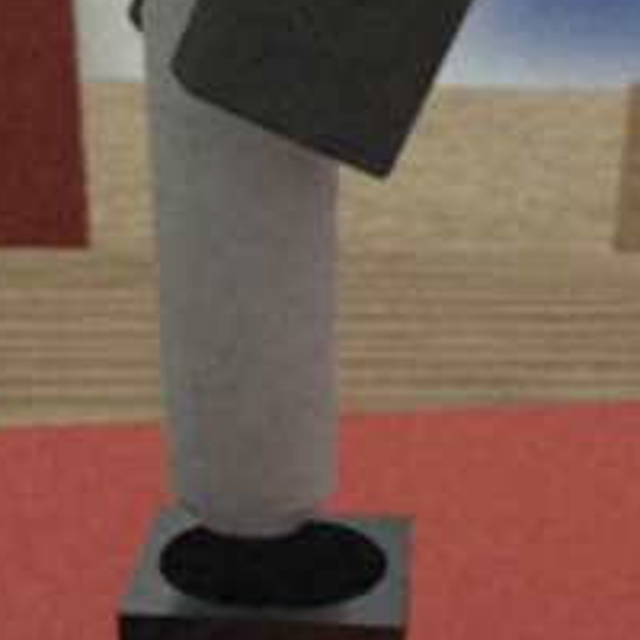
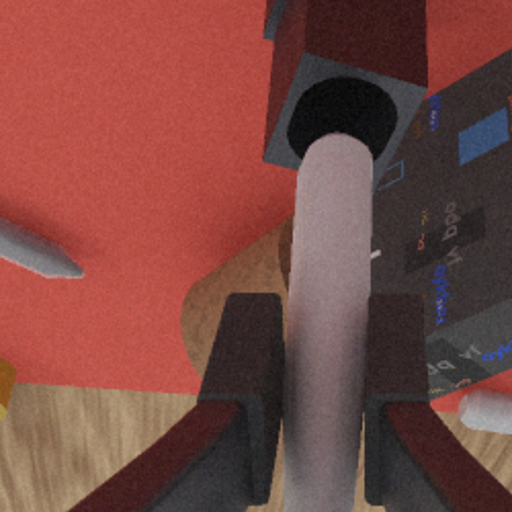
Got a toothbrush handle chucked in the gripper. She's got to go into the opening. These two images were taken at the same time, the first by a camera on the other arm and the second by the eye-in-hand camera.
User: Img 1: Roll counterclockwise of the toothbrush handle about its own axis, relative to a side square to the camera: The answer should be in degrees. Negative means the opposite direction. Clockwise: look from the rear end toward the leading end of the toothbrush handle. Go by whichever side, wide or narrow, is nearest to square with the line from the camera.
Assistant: -8
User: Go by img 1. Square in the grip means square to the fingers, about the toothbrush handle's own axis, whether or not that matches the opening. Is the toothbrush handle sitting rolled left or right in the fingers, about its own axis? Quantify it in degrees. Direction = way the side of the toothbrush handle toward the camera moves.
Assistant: 20° left
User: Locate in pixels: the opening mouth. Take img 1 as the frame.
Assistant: (273, 560)
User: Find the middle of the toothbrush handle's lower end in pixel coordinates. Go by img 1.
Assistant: (252, 518)
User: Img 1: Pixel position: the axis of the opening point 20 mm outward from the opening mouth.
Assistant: (272, 376)
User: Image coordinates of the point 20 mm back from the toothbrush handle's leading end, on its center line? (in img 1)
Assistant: (248, 329)
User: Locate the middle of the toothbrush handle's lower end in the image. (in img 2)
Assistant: (335, 152)
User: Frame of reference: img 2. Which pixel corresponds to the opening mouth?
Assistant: (341, 126)
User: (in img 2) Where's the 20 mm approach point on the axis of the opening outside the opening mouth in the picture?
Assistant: (338, 211)
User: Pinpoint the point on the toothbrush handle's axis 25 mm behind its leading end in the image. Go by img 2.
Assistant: (330, 263)
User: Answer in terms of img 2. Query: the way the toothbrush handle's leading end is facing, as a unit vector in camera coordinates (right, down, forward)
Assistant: [0.01, -0.84, 0.55]
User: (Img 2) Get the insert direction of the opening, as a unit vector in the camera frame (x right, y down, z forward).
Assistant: [0.01, -0.83, 0.55]
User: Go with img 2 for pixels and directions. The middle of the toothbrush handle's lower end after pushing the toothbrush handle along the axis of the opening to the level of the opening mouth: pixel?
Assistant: (336, 134)
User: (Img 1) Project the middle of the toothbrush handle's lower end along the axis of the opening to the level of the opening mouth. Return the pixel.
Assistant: (252, 557)
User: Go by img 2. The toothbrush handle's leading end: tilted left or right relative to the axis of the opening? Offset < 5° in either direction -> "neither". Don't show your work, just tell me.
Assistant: neither
